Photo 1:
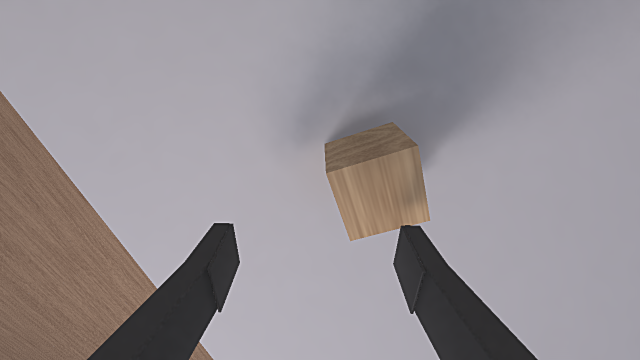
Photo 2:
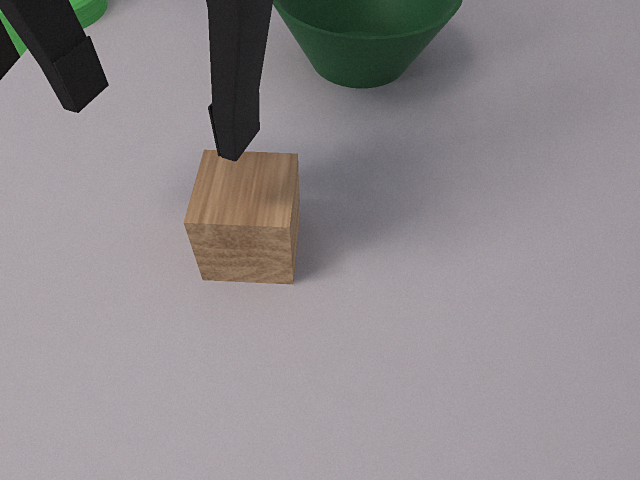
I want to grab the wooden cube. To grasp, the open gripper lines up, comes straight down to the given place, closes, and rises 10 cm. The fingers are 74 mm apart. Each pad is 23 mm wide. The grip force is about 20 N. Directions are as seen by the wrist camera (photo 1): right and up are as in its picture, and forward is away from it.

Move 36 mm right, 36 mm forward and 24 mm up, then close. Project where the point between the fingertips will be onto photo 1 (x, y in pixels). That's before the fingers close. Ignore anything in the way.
[376, 189]

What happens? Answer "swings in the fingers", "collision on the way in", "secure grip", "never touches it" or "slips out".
secure grip
